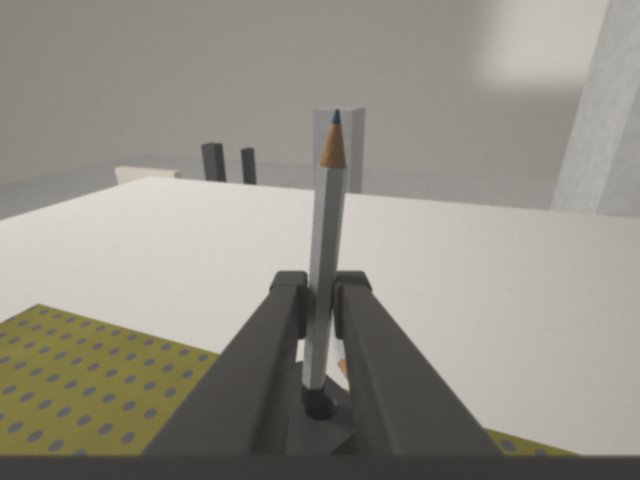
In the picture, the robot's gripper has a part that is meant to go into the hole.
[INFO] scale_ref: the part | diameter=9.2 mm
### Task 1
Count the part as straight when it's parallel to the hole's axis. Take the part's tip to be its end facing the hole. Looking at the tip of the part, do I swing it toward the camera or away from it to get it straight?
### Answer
Toward
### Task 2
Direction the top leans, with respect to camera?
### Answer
Toward the camera.
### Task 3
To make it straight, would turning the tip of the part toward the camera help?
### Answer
Yes
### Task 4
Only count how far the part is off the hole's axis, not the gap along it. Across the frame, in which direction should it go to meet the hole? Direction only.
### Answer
right
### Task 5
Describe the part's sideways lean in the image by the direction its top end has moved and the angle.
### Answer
Right, 4°
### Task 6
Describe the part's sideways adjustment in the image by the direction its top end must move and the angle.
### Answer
Left, 4°
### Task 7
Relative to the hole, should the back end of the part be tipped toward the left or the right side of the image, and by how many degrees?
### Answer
Toward the left side, 4 degrees
